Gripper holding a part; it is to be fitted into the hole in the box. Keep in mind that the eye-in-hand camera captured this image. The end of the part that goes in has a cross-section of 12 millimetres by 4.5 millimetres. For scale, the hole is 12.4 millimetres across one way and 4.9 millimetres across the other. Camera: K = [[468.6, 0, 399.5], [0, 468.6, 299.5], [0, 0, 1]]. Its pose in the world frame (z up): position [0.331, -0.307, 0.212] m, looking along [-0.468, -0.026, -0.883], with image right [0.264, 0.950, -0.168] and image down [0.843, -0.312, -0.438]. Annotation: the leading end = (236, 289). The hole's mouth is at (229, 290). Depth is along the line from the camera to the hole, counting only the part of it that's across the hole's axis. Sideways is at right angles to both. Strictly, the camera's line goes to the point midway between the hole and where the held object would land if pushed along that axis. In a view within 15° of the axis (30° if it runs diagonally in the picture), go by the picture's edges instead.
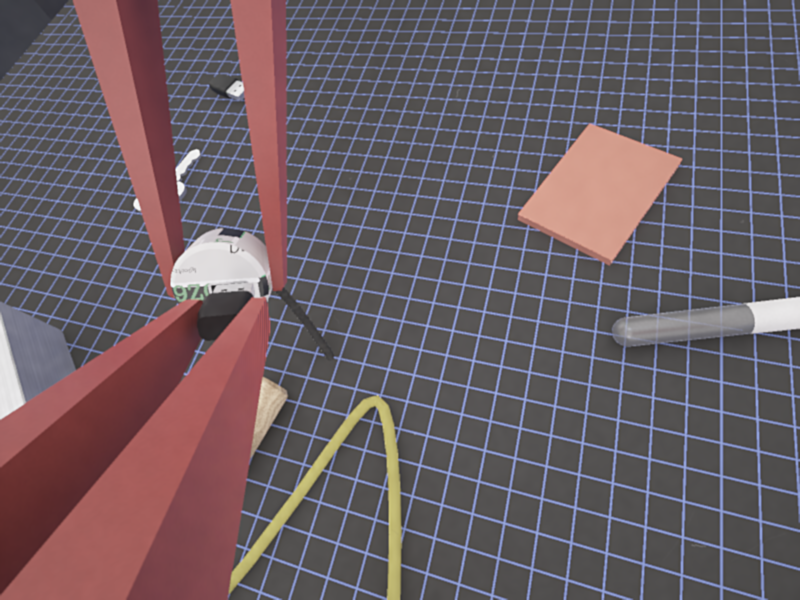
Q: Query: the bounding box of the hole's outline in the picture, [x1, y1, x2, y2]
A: [210, 282, 249, 297]
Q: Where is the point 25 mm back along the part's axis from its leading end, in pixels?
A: (224, 320)
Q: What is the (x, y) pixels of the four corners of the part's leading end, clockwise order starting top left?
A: (216, 284), (253, 282), (255, 294), (218, 297)
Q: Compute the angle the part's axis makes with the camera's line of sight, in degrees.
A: 22°
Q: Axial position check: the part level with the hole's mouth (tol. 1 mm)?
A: No
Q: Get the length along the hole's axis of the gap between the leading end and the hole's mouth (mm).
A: 7.7 mm
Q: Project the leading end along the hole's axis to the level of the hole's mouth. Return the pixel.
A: (240, 281)
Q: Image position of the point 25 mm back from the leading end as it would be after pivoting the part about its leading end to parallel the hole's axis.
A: (218, 323)
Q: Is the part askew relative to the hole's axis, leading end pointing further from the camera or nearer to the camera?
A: Further
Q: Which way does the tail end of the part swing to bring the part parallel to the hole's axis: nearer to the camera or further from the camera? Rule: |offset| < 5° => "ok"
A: ok
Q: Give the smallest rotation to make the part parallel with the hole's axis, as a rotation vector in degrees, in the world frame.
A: [3, 0, -4]
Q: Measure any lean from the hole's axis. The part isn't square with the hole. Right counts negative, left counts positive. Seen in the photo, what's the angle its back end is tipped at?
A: -3°
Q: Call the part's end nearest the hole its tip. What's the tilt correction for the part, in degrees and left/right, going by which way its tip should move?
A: 3° right
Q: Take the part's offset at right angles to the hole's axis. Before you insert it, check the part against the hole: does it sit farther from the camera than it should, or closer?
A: Closer
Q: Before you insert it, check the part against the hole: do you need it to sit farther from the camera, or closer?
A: Farther
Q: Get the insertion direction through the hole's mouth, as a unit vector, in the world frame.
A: [-0.80, 0.00, -0.61]
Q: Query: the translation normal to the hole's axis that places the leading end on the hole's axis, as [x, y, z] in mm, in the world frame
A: [1.1, -4.9, -1.5]
